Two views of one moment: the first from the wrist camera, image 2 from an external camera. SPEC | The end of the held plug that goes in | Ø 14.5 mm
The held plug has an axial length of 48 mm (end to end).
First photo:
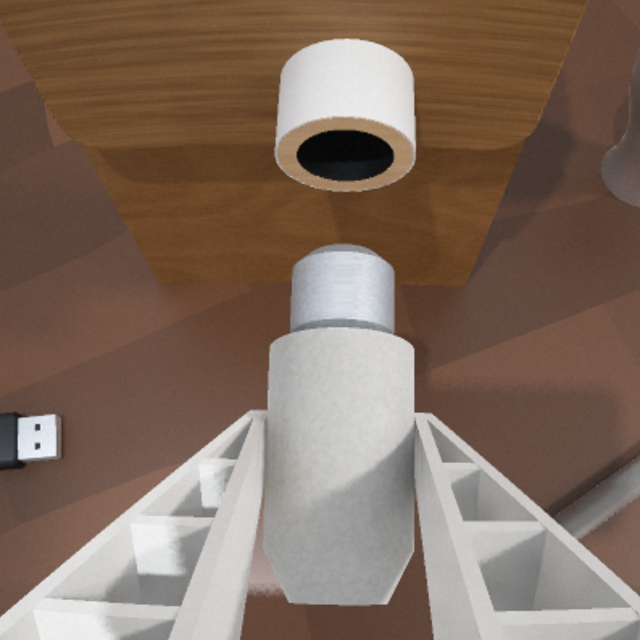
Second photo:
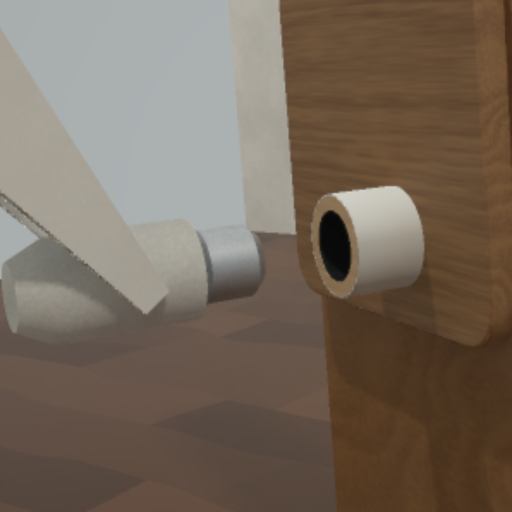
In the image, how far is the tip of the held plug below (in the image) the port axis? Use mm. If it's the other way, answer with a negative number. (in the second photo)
0

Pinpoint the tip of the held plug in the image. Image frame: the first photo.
(343, 259)

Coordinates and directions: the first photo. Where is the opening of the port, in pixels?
(345, 156)

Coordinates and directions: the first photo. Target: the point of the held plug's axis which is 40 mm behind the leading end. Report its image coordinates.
(338, 542)

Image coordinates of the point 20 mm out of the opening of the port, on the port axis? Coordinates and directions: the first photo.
(343, 273)

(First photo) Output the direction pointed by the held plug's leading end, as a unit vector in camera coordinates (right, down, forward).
[0.01, -0.98, 0.19]

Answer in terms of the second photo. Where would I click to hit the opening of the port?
(334, 246)

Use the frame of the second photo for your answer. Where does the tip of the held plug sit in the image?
(255, 258)

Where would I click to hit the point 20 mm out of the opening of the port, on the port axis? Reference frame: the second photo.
(244, 260)

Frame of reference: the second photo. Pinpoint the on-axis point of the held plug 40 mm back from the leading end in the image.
(54, 290)

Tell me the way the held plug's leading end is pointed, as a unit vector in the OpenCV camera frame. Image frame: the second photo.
[0.88, -0.12, 0.46]

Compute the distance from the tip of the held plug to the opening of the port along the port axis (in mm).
18 mm

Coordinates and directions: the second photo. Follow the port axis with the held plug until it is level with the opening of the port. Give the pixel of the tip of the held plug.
(334, 246)

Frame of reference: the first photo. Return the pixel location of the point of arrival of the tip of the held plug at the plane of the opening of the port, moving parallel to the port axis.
(345, 156)
